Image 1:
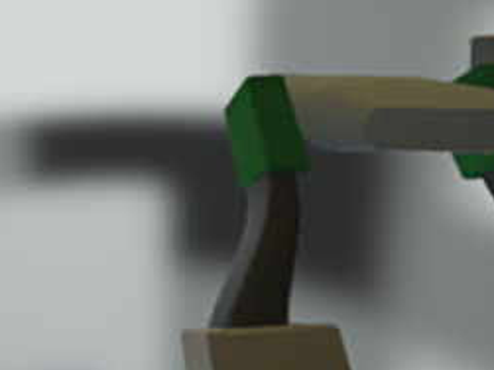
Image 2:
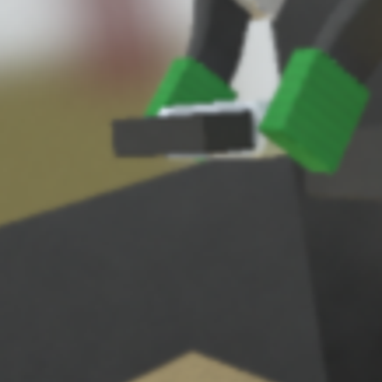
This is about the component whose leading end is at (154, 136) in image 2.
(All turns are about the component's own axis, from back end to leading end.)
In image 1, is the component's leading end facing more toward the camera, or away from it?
away

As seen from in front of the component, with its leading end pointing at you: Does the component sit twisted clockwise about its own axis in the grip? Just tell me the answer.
no

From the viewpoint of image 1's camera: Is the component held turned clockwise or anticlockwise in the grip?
clockwise

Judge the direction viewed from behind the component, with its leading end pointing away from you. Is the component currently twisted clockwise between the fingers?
yes
